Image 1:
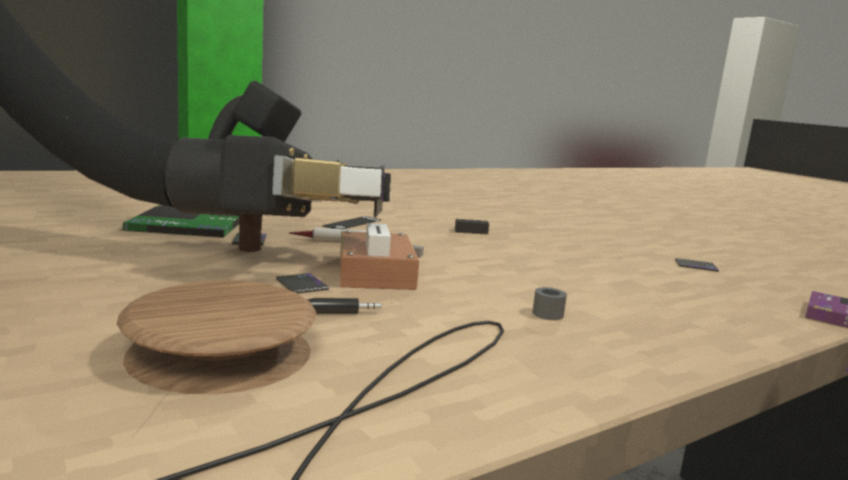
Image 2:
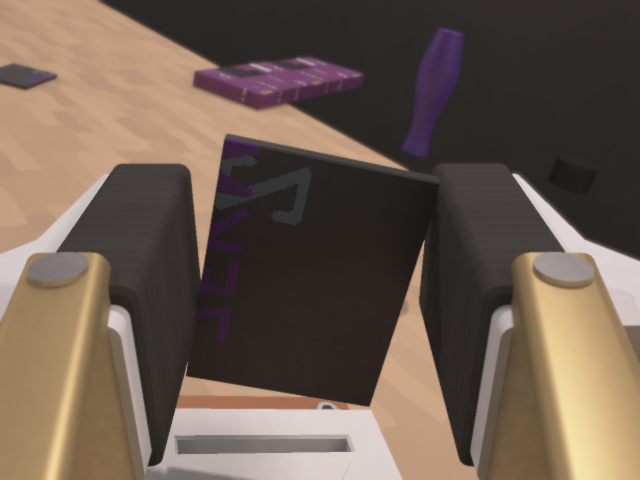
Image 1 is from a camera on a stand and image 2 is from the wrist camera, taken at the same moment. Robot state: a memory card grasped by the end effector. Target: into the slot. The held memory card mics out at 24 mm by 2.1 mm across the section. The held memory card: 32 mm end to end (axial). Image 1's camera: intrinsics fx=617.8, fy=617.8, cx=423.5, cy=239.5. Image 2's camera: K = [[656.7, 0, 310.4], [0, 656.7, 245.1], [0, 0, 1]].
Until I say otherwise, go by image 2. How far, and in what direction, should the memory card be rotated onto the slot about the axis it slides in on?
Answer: 13 degrees counterclockwise
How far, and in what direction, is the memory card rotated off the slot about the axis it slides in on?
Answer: 13 degrees clockwise
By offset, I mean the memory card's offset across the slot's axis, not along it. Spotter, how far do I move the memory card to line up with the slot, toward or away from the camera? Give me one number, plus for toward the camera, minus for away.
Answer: -1 mm
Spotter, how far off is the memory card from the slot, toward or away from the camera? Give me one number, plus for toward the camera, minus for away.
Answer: +1 mm
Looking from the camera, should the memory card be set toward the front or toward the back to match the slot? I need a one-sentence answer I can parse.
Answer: It should be set toward the back.
